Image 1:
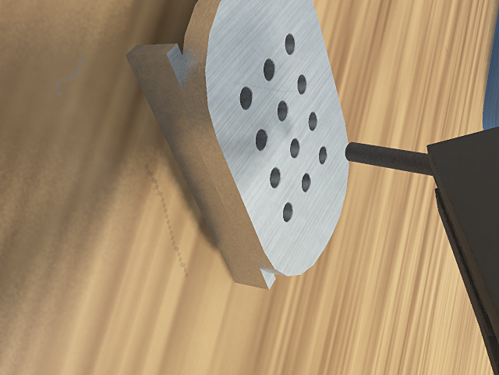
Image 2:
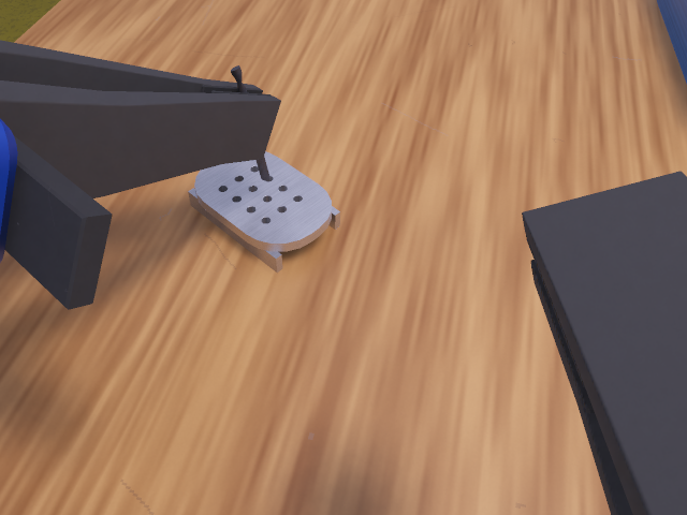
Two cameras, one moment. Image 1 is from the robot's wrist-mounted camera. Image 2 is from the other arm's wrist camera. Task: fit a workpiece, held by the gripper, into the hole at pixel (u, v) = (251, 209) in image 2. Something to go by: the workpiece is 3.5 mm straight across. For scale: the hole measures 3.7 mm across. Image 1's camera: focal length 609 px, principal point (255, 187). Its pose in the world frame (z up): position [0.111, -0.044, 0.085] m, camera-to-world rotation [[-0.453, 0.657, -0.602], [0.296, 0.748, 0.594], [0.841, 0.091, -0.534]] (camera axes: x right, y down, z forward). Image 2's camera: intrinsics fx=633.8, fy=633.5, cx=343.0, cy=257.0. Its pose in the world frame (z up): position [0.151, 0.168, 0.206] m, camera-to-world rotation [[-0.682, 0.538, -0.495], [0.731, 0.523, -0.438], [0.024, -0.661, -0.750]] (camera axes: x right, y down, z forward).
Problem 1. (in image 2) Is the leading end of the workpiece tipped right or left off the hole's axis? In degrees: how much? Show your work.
Leading end at (265, 177)
50 mm back along its center line: (236, 73)
If it were straight, that would be at (255, 64)
The difference has a component of 19.4 px left
At about 3.06 px/mm, that's 19.4 / 3.06 = 6.3 mm
Its back end leans asin(6.3 / 50) = 7° that way, so its leading end points right
So: Right, 7°
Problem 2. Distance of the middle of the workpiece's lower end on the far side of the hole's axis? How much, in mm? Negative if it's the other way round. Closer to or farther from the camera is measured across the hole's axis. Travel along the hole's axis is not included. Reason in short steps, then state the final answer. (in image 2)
Image 2: leading end at (265, 177), hole at (251, 209)
Image 1: leading end at (349, 151), hole at (275, 177)
Let g be the gap along the axis, d the offset away from image 2's camera, and s the offset to the right in image 2
s ≈ 6.9 mm
In image 2 it looks 11.6 mm out along the axis: 0.72 g + 0.69 d - 0.01 s = 11.6
In image 1 it looks -6.1 mm across the axis (down is positive): -1.0 d - 0.1 s = -6.1
Solving: g = 11.0 mm, d = 5.4 mm
So: 5.4
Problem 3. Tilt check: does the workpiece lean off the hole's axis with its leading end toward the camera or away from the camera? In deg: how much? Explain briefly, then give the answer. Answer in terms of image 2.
Leading end at (265, 177)
50 mm back along its center line: (236, 73)
If it were straight, that would be at (255, 64)
The difference has a component of 7.0 px toward the camera
At about 1.68 px/mm, that's 7.0 / 1.68 = 4.2 mm
Its back end leans asin(4.2 / 50) = 5° that way, so its leading end points away from the camera
So: Away, 5°
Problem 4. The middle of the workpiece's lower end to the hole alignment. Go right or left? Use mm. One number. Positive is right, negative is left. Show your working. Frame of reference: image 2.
Leading end at (265, 177), hole at (251, 209)
Gap along the axis ≈ 11.1 mm
Pushed straight in, it lands at (267, 198)
Its miss has a component of 17.4 px right
Scale that way ≈ 2.52 px/mm
Offset = 17.4 / 2.52 = 6.9 mm
So: -6.9
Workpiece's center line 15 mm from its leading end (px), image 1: (426, 164)
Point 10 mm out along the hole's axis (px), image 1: (325, 182)
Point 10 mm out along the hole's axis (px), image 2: (248, 190)
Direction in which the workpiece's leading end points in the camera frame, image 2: [0.09, 0.58, 0.81]
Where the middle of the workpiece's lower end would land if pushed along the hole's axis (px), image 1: (295, 147)
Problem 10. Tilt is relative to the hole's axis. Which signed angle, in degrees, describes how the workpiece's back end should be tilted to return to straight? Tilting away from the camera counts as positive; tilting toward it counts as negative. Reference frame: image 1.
+7°
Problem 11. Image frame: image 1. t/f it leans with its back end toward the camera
true
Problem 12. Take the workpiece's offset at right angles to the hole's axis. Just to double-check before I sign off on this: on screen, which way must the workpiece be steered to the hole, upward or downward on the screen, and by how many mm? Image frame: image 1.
Downward, 5.9 mm
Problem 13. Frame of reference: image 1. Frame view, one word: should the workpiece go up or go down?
down
